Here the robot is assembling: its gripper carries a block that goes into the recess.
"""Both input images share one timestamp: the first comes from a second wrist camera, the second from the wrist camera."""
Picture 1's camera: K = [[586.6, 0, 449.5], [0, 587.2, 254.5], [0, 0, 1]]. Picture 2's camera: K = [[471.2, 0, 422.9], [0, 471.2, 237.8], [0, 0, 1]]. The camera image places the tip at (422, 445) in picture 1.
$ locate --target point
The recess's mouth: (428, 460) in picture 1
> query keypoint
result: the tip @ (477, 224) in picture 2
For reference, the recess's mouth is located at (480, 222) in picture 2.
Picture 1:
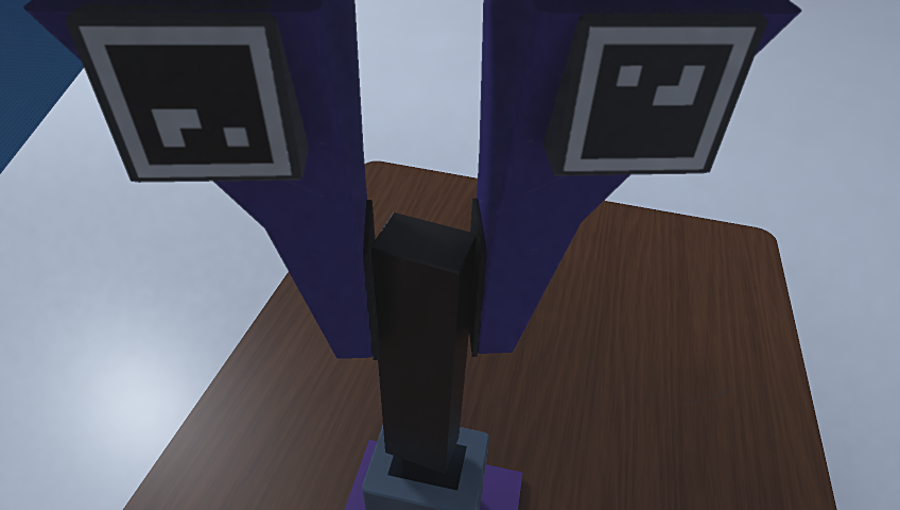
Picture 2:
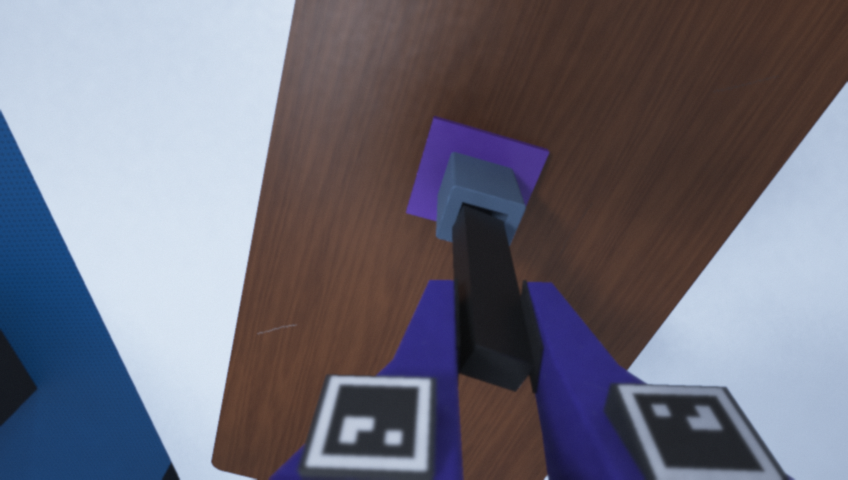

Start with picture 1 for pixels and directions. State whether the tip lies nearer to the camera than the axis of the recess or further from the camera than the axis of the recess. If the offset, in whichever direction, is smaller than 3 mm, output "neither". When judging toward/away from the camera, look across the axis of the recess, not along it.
neither
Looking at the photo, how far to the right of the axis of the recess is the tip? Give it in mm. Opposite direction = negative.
-1.3
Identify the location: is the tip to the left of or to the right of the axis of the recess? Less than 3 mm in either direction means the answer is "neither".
neither
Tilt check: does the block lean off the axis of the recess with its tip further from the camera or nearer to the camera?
Further
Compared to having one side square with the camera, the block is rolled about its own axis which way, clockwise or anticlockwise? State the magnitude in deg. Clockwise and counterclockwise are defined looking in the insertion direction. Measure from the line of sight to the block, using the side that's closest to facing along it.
Clockwise, 20°
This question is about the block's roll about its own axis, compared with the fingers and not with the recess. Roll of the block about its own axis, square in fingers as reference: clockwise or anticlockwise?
Clockwise
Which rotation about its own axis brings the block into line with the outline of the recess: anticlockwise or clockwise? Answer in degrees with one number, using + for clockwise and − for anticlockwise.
-7
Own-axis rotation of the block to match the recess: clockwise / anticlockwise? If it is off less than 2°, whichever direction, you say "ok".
Anticlockwise
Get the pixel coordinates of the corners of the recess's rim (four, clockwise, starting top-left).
(400, 432), (467, 446), (457, 490), (387, 475)
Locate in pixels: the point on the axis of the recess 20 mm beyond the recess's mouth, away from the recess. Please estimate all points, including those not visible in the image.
(428, 413)
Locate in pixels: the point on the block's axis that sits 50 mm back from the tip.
(424, 307)
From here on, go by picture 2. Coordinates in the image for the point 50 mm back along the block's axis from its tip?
(490, 321)
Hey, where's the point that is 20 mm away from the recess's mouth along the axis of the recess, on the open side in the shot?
(484, 251)
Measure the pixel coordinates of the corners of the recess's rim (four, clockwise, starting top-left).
(462, 201), (508, 214), (497, 242), (452, 230)
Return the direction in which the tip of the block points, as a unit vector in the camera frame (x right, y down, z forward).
[0.03, -0.52, 0.85]
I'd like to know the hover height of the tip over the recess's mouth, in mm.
4.2 mm
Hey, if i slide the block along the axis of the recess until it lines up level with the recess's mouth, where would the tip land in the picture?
(476, 218)
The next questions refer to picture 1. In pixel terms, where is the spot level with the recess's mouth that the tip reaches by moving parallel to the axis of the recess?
(422, 454)
